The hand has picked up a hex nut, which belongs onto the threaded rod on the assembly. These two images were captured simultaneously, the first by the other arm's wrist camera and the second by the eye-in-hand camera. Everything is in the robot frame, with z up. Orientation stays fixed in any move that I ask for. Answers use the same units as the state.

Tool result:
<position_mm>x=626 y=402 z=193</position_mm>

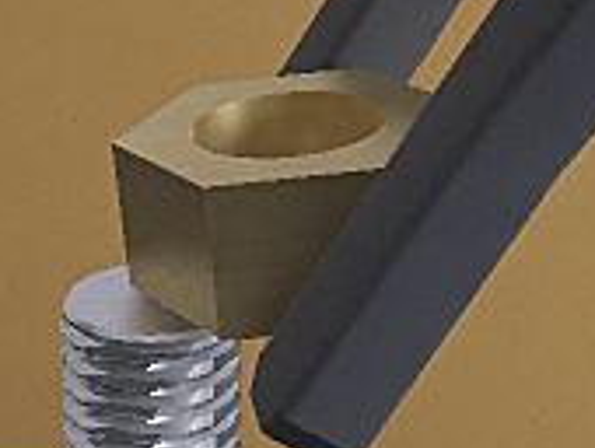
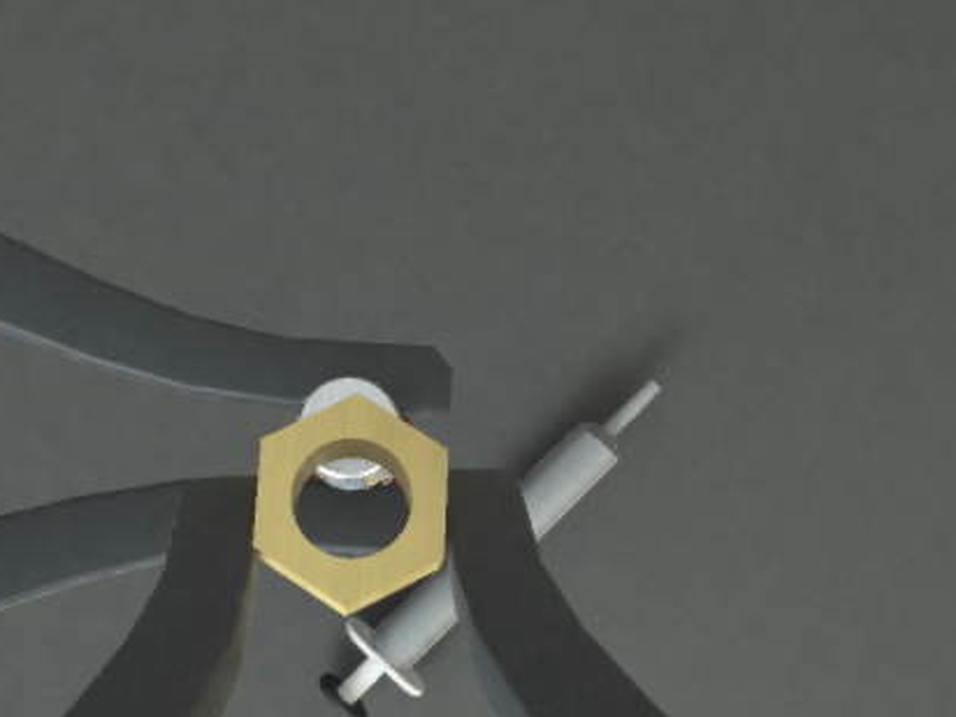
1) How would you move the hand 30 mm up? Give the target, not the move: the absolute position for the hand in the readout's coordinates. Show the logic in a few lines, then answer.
Now at x=626 y=402 z=193
Move by x=0 y=0 z=30
x: 626 + 0 = 626
y: 402 + 0 = 402
z: 193 + 30 = 223
Answer: x=626 y=402 z=223
